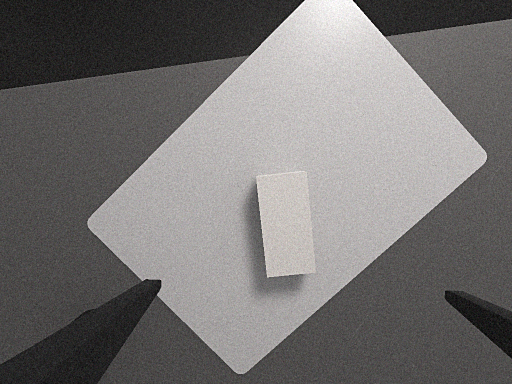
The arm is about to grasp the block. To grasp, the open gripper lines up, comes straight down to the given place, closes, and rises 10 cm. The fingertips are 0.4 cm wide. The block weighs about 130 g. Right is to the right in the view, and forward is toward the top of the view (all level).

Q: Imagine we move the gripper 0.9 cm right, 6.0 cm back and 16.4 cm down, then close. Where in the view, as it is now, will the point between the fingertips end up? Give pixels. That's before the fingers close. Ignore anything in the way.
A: (284, 271)

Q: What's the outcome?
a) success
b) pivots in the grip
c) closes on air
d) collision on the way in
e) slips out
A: e

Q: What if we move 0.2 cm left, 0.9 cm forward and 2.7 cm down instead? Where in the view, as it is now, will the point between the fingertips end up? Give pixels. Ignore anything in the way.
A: (289, 245)

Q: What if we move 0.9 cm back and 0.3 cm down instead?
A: (300, 306)
